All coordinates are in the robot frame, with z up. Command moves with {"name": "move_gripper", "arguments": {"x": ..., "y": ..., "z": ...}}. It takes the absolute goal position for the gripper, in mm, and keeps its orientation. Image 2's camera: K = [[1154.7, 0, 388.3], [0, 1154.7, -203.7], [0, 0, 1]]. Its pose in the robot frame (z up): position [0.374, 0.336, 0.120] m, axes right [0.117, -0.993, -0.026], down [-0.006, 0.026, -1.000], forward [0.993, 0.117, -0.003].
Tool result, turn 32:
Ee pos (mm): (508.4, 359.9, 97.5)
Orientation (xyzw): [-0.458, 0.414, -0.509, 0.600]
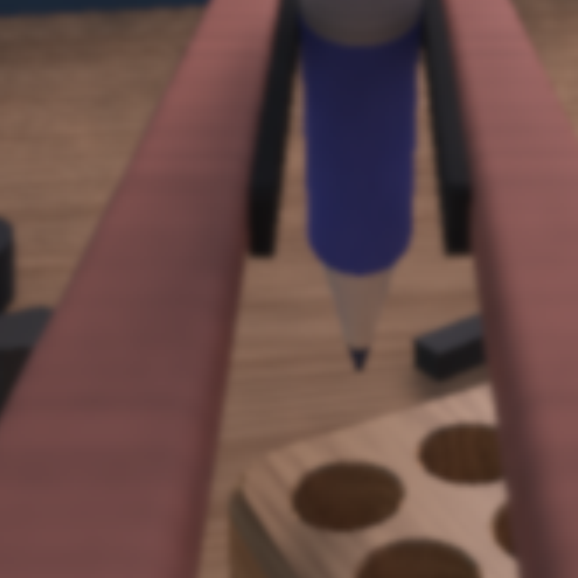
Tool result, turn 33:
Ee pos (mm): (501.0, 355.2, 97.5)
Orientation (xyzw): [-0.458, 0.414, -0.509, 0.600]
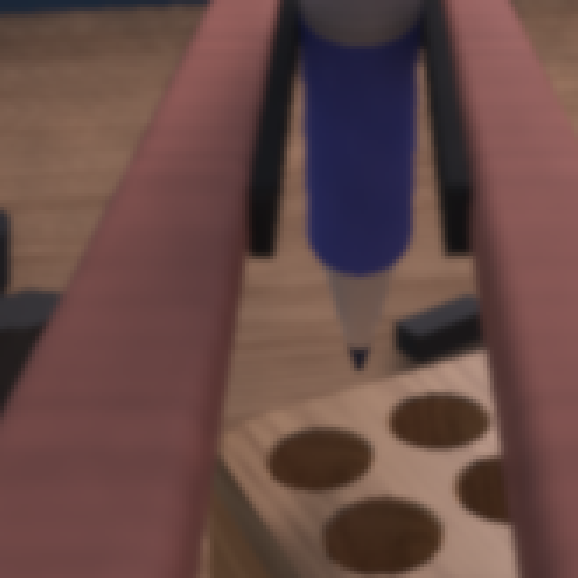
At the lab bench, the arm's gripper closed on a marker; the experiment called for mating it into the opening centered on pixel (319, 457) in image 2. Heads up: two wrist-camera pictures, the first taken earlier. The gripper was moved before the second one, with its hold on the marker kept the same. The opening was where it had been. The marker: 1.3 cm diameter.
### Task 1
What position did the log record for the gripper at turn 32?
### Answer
(508.4, 359.9, 97.5)

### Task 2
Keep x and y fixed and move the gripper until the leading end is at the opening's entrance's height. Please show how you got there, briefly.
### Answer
Now at (501.0, 355.2, 97.5)
Move by (0.0, 0.0, -7.0)
x: 501.0 + 0.0 = 501.0
y: 355.2 + 0.0 = 355.2
z: 97.5 - 7.0 = 90.5
Final answer: {"name": "move_gripper", "arguments": {"x": 501.0, "y": 355.2, "z": 90.5}}
